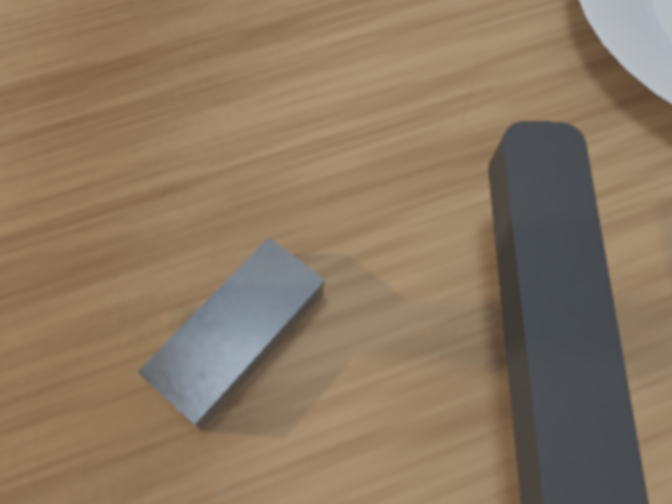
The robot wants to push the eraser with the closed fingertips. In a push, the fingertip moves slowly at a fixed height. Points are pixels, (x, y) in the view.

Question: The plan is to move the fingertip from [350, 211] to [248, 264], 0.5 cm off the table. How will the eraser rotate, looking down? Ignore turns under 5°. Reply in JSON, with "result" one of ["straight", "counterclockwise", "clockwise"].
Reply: {"result": "counterclockwise"}
